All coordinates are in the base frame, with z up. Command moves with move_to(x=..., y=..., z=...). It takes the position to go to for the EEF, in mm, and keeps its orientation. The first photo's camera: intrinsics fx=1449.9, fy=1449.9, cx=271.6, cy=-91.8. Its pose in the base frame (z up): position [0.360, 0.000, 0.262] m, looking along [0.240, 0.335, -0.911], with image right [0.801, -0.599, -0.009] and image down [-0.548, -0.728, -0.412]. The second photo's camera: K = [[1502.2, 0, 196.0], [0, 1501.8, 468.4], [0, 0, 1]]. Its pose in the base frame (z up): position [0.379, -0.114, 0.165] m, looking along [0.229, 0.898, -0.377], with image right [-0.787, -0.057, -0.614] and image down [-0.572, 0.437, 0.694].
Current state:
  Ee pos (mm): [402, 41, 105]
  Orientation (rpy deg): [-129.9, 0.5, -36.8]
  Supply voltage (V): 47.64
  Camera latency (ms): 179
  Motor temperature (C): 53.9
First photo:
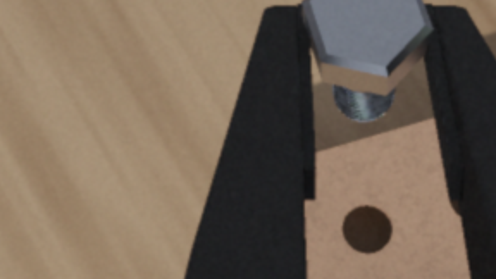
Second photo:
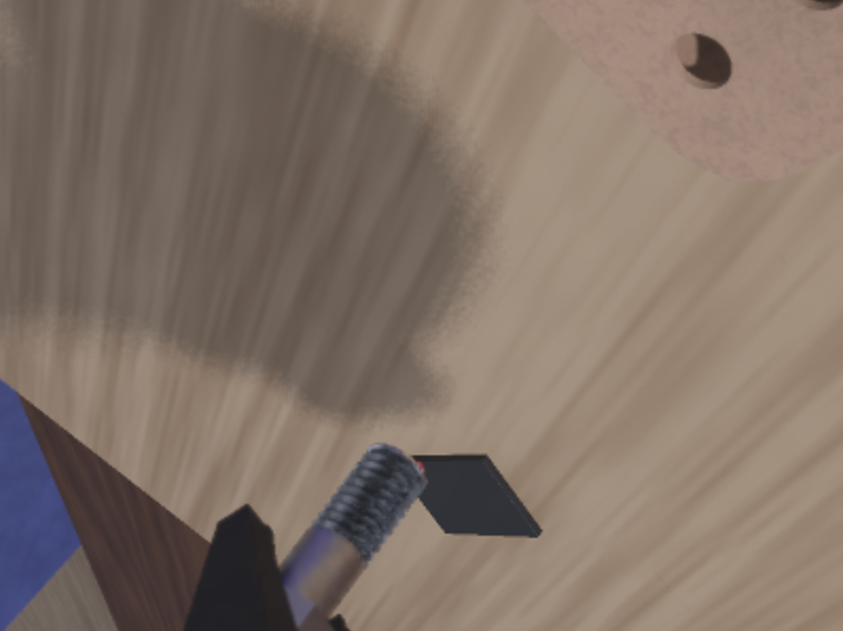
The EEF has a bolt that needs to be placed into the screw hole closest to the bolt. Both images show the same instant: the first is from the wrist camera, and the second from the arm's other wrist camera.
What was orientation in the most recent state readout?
[-129.9, 0.5, -36.8]

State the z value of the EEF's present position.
105 mm

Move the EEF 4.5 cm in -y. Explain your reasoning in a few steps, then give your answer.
Now at [402, 41, 105]
Move by [0, -45, 0]
x: 402 + 0 = 402
y: 41 - 45 = -4
z: 105 + 0 = 105
So: move_to(x=402, y=-4, z=105)
